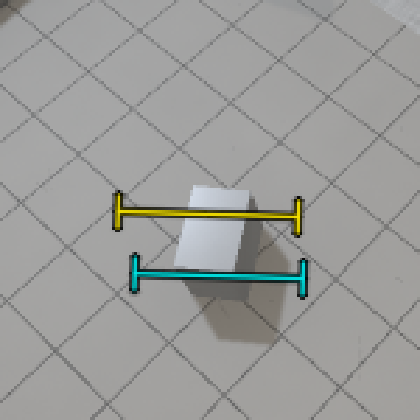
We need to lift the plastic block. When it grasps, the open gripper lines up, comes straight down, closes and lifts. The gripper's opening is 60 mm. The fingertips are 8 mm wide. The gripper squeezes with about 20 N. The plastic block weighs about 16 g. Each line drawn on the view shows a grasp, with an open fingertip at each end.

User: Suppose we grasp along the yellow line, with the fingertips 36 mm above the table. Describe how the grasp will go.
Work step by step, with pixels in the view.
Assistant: Open fingertips: (118, 211) and (298, 216)
Way in: clear.
Between the pads: nothing. They close 8 mm short of it.
Answer: The fingers miss it, and close on air.
